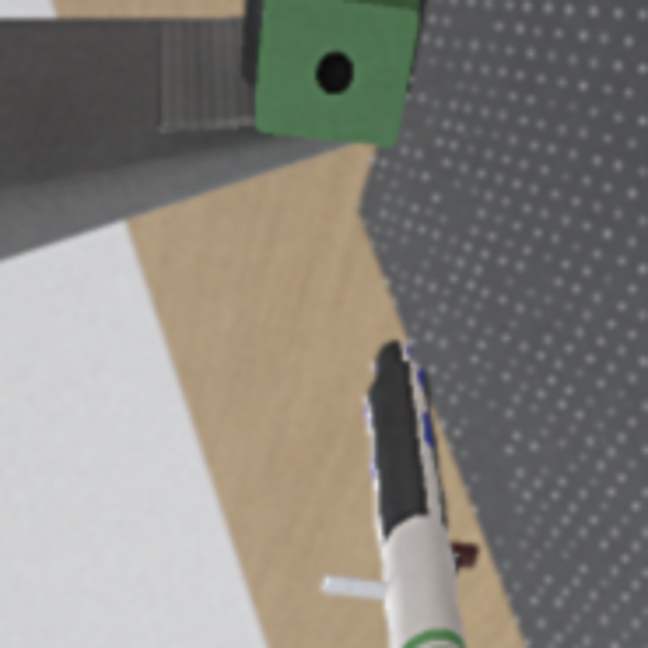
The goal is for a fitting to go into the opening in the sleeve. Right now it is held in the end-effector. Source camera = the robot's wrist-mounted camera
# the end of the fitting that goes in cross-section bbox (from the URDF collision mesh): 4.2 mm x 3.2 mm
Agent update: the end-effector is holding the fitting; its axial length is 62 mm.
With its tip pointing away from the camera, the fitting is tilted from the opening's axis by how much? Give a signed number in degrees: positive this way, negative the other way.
6
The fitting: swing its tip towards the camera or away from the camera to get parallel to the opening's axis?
Towards
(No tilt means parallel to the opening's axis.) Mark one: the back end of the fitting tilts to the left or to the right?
right
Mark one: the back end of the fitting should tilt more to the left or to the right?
left
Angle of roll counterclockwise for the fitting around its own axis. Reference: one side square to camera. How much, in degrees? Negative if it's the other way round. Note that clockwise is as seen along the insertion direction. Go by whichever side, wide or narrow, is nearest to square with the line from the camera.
-19
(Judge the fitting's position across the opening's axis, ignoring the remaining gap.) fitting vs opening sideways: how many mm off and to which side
4.2 mm, right
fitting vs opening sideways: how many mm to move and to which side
4.2 mm, left
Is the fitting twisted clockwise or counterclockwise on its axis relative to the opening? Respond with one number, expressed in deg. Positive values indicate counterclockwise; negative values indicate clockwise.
-5
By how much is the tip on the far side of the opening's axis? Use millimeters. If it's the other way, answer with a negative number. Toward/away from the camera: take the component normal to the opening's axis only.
7.1
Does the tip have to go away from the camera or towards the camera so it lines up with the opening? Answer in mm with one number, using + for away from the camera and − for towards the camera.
-7.1
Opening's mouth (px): (334, 73)
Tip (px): (392, 356)
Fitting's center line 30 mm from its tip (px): (425, 635)
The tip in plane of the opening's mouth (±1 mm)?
No
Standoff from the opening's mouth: 27.1 mm
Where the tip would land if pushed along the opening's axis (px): (384, 142)
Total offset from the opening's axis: 8.3 mm
